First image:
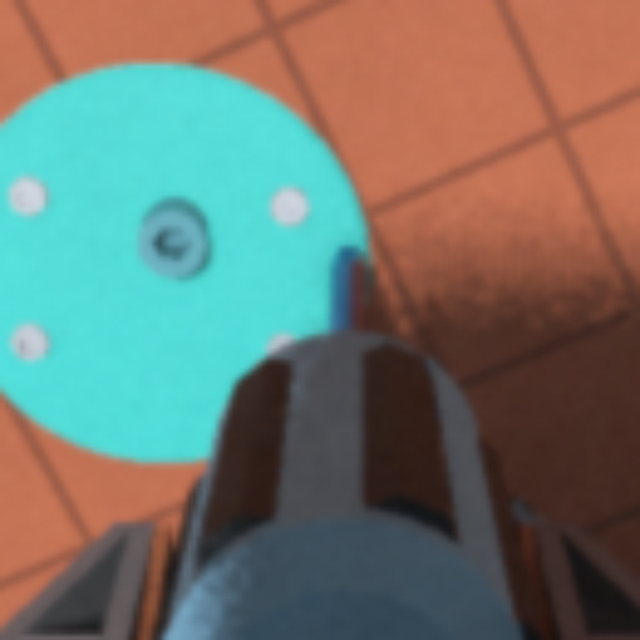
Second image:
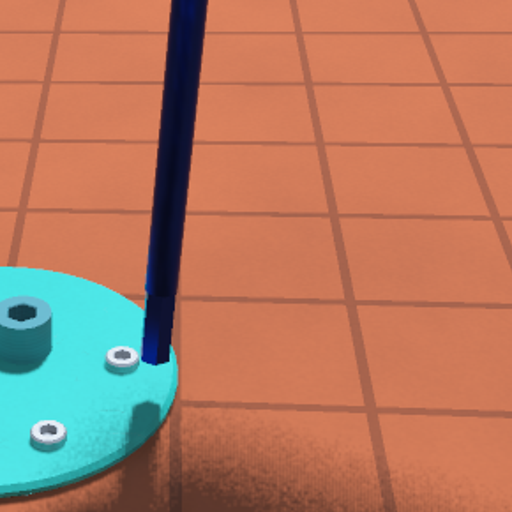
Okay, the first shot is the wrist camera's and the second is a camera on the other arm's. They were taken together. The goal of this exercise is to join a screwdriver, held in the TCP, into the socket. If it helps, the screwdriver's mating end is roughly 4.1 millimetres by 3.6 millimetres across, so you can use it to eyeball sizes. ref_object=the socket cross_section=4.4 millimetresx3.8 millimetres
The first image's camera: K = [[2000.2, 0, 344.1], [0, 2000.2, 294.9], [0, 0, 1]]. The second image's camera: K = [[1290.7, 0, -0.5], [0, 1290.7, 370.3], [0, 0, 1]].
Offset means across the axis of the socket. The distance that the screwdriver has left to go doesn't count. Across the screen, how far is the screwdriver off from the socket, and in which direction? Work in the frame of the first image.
21 mm to the right
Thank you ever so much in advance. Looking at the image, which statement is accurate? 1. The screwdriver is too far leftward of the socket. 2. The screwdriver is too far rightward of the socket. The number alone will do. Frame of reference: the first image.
2
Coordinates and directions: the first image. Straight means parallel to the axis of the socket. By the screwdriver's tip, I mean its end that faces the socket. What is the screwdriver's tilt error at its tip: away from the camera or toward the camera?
The tip is off by 8° away from the camera.
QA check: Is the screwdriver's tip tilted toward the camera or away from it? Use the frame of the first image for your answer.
The tip is tilted 8° away from the camera.
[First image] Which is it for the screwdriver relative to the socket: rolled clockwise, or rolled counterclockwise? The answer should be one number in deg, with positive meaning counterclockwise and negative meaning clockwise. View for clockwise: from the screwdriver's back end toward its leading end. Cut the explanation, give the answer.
2
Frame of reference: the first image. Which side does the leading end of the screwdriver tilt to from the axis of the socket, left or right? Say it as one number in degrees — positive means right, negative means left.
1
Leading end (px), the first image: x=348, y=259
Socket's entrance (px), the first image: x=171, y=244
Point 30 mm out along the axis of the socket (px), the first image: x=147, y=336
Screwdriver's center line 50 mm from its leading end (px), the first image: x=347, y=363
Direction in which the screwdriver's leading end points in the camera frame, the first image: [0.00, -0.21, 0.98]
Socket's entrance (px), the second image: x=22, y=312
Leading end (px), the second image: x=154, y=359
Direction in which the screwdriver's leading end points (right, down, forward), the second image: [-0.03, 0.87, 0.50]
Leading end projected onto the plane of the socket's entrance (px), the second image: x=154, y=361
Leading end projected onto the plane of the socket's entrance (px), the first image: x=348, y=258
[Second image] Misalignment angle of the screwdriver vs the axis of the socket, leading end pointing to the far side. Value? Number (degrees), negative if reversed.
-7
